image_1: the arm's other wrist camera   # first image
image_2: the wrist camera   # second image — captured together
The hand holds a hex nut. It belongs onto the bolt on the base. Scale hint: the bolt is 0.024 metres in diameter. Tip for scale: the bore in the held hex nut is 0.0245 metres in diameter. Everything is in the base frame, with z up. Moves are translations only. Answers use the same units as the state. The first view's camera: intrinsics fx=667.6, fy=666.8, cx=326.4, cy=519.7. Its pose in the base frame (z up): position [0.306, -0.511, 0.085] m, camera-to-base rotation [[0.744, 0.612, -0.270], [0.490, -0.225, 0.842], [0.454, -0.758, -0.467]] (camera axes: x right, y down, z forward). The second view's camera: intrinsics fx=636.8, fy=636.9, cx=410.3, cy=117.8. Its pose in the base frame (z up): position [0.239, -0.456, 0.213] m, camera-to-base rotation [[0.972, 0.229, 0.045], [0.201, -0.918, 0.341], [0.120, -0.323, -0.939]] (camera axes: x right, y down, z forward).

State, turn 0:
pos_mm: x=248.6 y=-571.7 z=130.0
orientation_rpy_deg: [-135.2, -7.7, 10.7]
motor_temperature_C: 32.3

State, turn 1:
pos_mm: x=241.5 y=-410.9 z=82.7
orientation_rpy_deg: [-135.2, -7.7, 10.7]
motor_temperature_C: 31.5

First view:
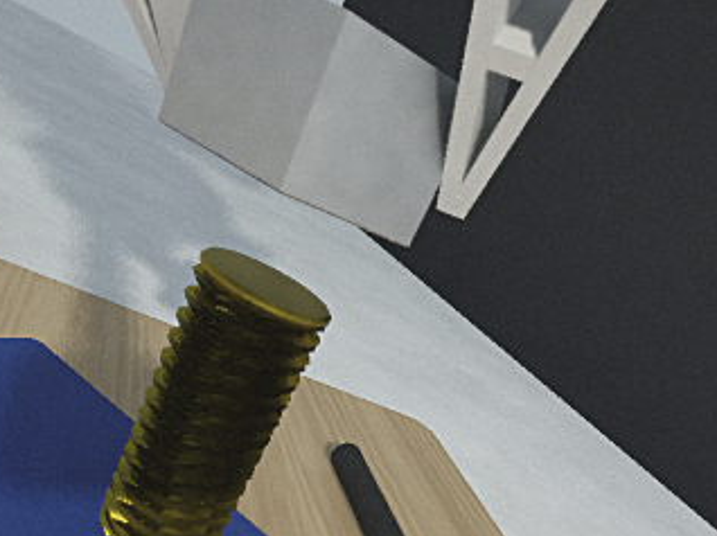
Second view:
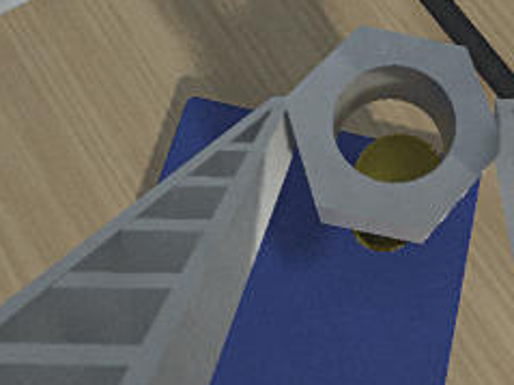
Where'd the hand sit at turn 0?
x=248.6 y=-571.7 z=130.0
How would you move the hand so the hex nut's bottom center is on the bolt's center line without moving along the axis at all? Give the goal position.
x=246.0 y=-412.7 z=82.7
